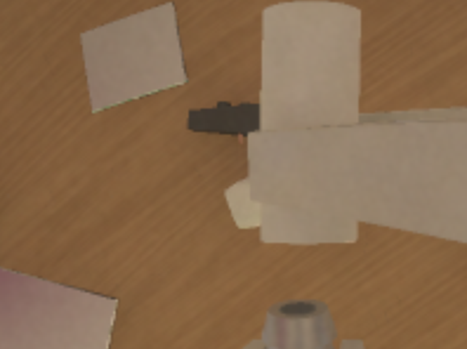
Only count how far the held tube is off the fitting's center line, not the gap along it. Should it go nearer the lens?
Yes

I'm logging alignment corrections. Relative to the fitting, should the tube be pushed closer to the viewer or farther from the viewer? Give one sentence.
It should be pushed closer to the viewer.

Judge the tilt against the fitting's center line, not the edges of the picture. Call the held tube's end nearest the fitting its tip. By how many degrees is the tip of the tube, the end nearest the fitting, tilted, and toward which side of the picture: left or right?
2° to the left

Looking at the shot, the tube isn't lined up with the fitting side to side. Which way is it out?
Right

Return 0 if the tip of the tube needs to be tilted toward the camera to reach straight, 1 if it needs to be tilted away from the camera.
1

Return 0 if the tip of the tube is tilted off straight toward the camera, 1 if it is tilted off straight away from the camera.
0

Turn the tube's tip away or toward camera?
away
